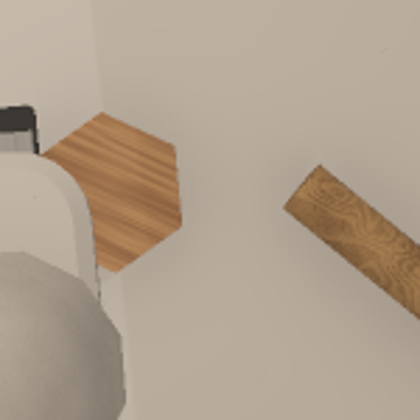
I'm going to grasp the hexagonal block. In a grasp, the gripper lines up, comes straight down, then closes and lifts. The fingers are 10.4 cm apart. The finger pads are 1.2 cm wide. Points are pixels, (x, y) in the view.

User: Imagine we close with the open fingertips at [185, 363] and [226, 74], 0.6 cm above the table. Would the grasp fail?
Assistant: Yes.
